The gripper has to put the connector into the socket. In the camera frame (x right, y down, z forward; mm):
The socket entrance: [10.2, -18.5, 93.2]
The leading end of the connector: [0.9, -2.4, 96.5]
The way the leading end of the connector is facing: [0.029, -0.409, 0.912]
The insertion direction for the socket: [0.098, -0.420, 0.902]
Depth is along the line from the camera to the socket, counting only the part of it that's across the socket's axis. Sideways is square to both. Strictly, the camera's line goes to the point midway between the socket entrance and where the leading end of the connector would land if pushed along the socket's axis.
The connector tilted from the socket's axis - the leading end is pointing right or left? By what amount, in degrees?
Left, 3.9°

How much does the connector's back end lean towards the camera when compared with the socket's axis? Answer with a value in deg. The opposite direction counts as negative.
1.2

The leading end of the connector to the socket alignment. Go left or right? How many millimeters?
Right, 7 mm

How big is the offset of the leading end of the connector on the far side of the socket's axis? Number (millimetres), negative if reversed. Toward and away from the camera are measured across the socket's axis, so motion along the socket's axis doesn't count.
17
